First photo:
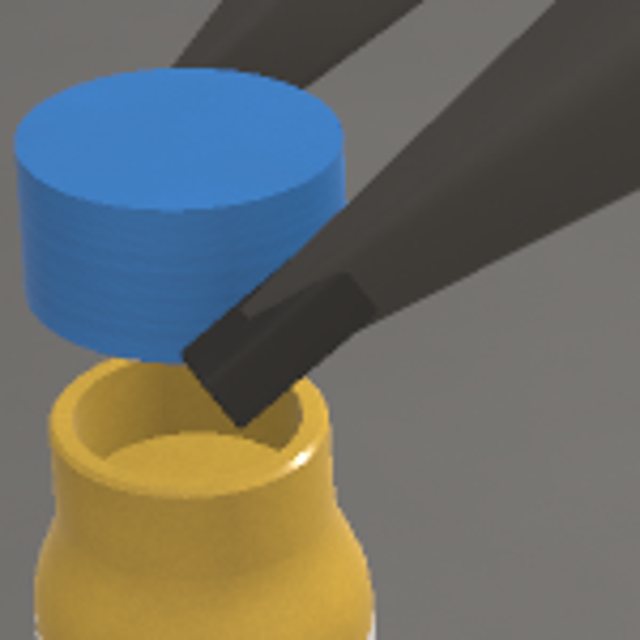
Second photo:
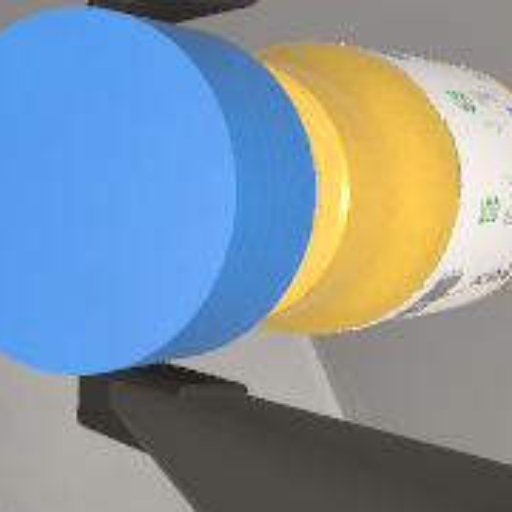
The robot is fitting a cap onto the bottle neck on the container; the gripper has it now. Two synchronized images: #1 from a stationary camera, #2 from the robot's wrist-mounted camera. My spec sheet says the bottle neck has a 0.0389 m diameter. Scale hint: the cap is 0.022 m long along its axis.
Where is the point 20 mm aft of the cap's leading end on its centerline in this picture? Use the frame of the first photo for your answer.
(178, 151)
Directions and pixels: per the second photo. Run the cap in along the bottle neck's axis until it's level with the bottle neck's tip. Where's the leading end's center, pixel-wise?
(225, 191)
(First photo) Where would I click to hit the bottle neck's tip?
(187, 414)
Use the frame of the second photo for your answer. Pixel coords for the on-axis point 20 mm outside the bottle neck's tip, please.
(144, 192)
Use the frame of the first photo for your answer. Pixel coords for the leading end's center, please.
(186, 285)
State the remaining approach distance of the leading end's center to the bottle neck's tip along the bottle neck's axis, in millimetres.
19.7 mm
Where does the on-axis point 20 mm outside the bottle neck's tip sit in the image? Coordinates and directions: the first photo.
(176, 285)
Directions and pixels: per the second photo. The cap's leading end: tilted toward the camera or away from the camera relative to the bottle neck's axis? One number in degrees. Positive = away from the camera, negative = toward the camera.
2
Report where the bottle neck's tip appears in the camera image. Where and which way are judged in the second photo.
(216, 191)
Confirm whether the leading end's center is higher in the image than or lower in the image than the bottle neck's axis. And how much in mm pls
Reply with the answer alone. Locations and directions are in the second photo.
lower, 0.1 mm
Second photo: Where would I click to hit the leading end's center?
(154, 193)
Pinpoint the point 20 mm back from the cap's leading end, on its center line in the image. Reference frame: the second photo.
(74, 191)
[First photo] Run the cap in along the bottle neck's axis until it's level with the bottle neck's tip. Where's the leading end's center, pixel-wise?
(196, 412)
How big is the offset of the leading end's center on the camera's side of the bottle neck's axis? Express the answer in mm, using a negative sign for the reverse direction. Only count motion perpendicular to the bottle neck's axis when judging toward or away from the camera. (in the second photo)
1.4
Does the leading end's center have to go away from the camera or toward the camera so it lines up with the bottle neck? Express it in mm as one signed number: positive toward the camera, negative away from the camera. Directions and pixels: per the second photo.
-1.4
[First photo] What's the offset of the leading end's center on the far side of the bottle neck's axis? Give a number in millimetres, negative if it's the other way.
0.4
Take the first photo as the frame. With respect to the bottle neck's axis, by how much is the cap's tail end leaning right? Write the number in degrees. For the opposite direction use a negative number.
1
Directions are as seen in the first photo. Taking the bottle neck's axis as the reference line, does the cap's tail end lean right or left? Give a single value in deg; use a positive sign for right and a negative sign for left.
1
